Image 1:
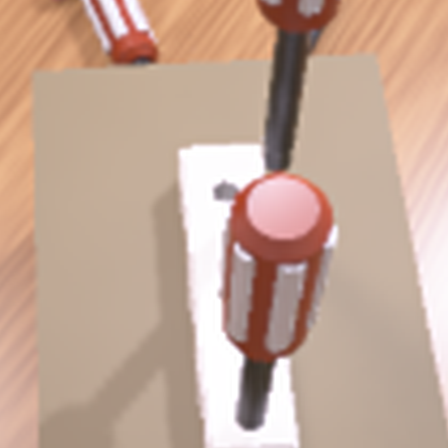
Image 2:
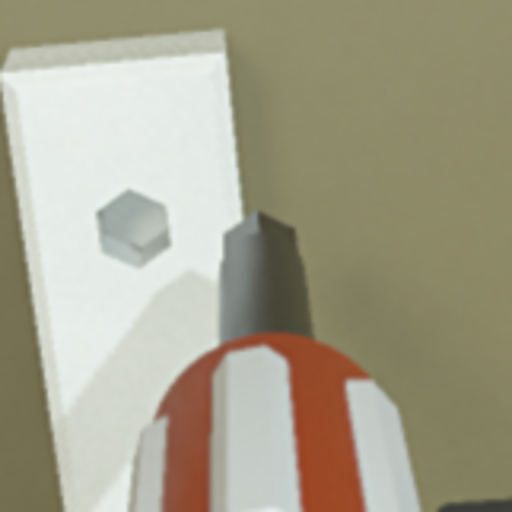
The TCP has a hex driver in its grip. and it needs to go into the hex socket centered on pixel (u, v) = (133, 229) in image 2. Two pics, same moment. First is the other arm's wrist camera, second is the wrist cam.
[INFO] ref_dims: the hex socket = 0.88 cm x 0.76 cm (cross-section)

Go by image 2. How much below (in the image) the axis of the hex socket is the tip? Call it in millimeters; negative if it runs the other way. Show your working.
Tip at [260, 251], hex socket at [133, 229]
Gap along the axis ≈ 13.5 mm
Pushed straight in, it lands at [258, 219]
Its miss has a component of 8.2 px toward the top of the picture
Scale that way ≈ 9.45 px/mm
Offset = 8.2 / 9.45 = 0.9 mm
Answer: -0.9
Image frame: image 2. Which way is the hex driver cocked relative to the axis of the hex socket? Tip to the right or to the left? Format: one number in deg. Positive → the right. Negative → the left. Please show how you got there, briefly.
Tip at [260, 251]
50 mm back along its center line: [270, 401]
If it were straight, that would be at [271, 402]
The difference has a component of 1.7 px to the left
At about 12.3 px/mm, that's 1.7 / 12.3 = 0.1 mm
Its back end leans asin(0.1 / 50) = 0° that way
Answer: 0
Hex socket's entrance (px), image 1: [225, 192]
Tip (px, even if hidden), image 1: [276, 162]
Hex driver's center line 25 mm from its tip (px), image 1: [283, 106]
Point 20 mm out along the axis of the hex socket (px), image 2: [127, 277]
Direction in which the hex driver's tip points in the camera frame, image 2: [-0.05, -0.48, 0.88]
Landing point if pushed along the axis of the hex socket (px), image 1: [272, 190]
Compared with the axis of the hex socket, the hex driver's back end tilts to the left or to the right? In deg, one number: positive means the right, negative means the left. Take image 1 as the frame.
0
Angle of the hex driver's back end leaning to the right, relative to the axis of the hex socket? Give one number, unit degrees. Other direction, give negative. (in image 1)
0
